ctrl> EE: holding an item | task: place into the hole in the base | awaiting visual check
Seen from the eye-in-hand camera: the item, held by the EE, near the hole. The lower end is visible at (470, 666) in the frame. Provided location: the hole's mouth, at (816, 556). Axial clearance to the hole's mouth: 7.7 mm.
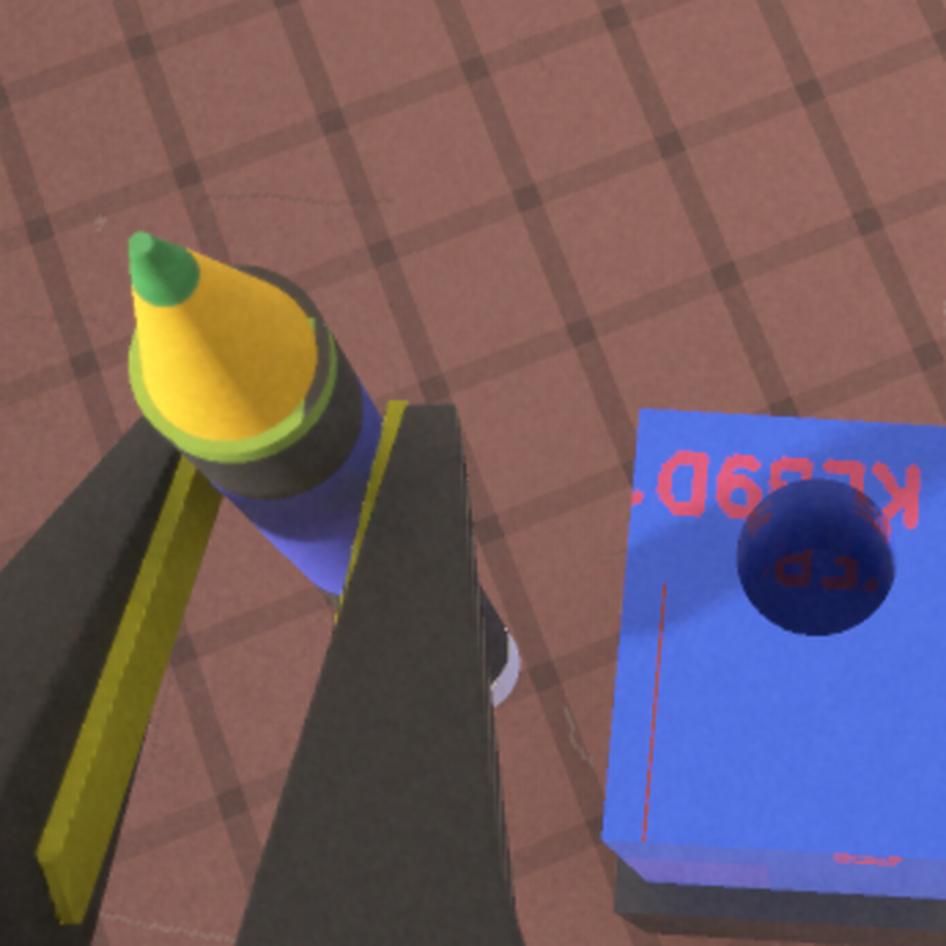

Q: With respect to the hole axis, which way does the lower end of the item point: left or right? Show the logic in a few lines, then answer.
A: Lower end at (470, 666)
50 mm back along its center line: (394, 568)
If it were straight, that would be at (360, 548)
The difference has a component of 34.8 px right
At about 13.9 px/mm, that's 34.8 / 13.9 = 2.5 mm
Its upper end leans asin(2.5 / 50) = 3° that way, so its lower end points left
Answer: left
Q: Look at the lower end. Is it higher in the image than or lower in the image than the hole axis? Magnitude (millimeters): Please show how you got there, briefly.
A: Lower end at (470, 666), hole at (816, 556)
Gap along the axis ≈ 7.7 mm
Pushed straight in, it lands at (482, 679)
Its miss has a component of 124.1 px toward the bottom of the picture
Scale that way ≈ 9.9 px/mm
Offset = 124.1 / 9.9 = 12.5 mm
Answer: lower, 12.5 mm
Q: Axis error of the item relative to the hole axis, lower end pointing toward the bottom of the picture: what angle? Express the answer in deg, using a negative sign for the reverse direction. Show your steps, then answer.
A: Lower end at (470, 666)
50 mm back along its center line: (394, 568)
If it were straight, that would be at (360, 548)
The difference has a component of 20.2 px toward the bottom of the picture
At about 13.57 px/mm, that's 20.2 / 13.57 = 1.5 mm
Its upper end leans asin(1.5 / 50) = 2° that way, so its lower end points toward the top of the picture
Answer: -2
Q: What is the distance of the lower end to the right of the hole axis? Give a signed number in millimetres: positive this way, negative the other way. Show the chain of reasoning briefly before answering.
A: Lower end at (470, 666), hole at (816, 556)
Gap along the axis ≈ 7.7 mm
Pushed straight in, it lands at (482, 679)
Its miss has a component of 330.6 px left
Scale that way ≈ 10.06 px/mm
Offset = 330.6 / 10.06 = 32.9 mm
Answer: -32.9
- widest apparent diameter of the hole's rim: 161 px
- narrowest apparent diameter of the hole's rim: 156 px
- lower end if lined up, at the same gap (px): (816, 539)
